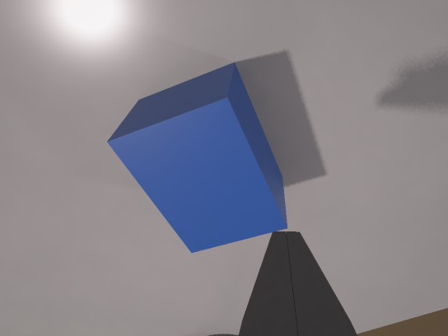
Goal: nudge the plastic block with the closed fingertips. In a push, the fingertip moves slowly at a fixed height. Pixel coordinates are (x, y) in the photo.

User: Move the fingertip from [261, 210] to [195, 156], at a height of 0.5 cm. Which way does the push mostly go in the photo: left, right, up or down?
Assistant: left

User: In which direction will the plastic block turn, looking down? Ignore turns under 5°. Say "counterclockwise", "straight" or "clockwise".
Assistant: clockwise
